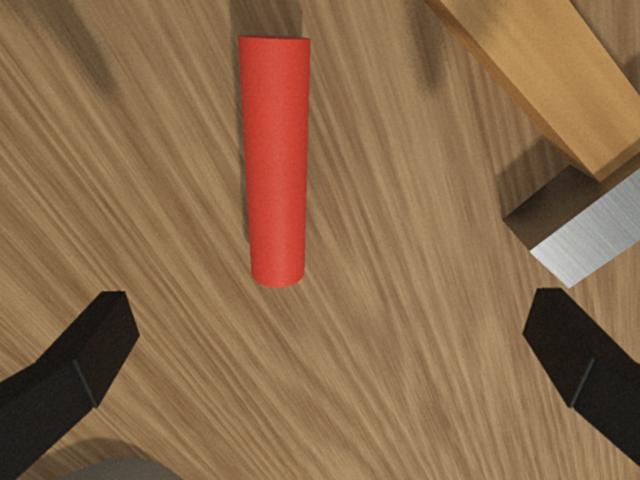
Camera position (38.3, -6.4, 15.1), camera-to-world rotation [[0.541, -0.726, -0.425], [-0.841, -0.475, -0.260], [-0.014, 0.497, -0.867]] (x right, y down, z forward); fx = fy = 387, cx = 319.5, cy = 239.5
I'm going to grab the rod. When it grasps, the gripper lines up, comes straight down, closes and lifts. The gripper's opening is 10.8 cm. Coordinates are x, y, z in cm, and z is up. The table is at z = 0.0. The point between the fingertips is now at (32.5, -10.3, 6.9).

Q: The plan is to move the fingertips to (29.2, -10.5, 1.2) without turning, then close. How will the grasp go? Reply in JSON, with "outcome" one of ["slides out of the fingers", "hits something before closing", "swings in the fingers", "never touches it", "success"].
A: {"outcome": "success"}

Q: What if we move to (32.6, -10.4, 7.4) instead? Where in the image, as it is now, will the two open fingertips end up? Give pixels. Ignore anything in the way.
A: (130, 327) and (543, 325)

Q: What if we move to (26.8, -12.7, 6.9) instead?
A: (144, 447) and (450, 447)

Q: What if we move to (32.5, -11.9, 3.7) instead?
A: (214, 274) and (519, 271)

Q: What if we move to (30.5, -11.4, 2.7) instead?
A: (188, 289) and (460, 287)

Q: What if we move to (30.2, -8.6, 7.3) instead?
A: (41, 350) and (428, 348)

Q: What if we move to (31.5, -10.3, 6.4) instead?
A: (129, 324) and (495, 322)

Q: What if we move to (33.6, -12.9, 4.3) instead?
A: (252, 276) and (572, 273)
